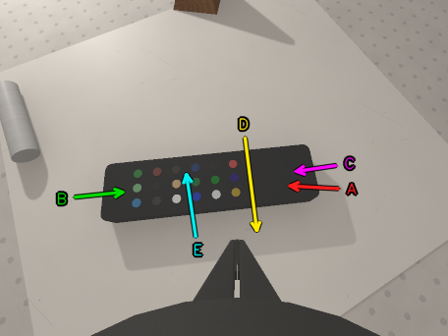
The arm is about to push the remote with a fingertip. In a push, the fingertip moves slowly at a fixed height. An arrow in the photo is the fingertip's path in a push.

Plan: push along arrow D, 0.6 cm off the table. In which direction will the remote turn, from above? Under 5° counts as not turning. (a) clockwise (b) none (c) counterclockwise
a
